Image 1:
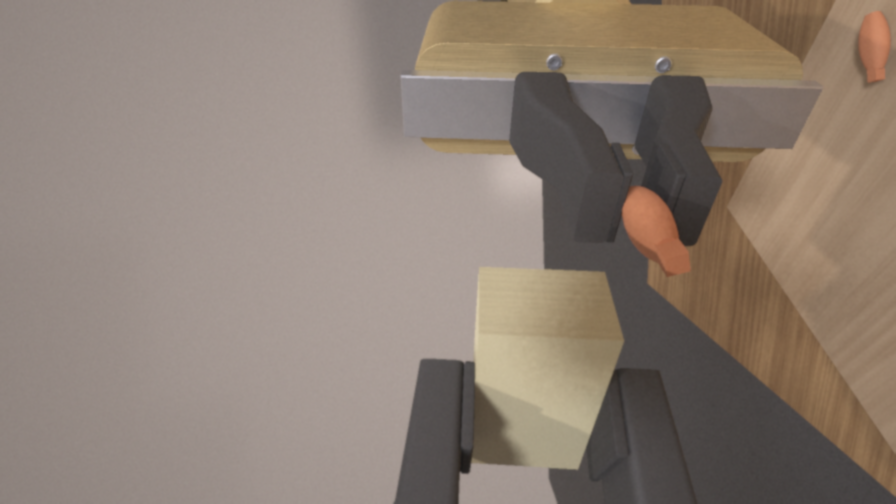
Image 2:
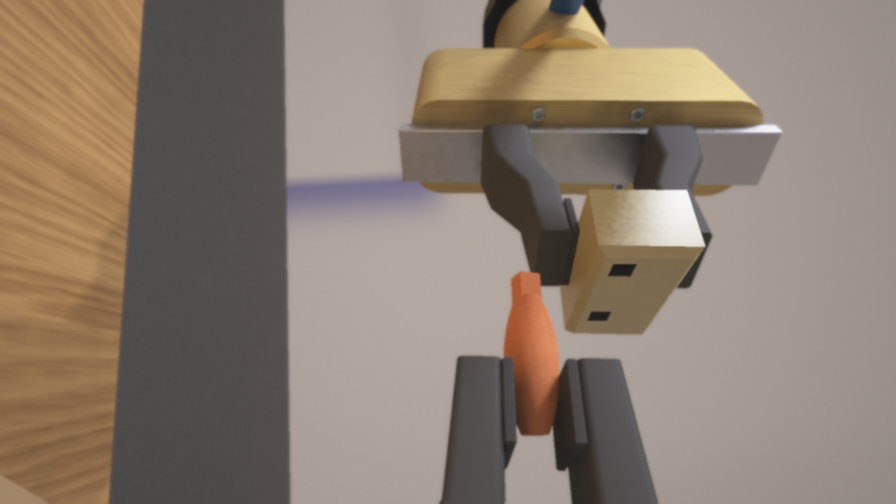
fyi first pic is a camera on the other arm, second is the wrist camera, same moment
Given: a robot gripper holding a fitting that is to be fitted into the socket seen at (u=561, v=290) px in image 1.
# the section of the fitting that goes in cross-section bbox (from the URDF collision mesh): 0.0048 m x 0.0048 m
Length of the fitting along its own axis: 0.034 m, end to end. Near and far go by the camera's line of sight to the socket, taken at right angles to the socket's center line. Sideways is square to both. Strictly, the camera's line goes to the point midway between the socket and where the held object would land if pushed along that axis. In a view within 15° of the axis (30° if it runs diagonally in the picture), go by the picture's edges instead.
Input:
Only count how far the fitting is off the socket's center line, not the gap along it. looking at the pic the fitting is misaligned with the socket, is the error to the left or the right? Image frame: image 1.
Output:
to the right
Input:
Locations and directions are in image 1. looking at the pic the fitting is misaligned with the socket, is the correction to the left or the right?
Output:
to the left
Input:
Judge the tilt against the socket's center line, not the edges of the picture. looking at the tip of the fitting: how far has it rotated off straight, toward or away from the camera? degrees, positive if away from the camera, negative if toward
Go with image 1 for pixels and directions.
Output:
-9°
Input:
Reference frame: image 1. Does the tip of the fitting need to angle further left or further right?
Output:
Further left
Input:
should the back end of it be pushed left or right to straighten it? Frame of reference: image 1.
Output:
right
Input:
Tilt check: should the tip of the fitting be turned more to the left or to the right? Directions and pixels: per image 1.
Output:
left
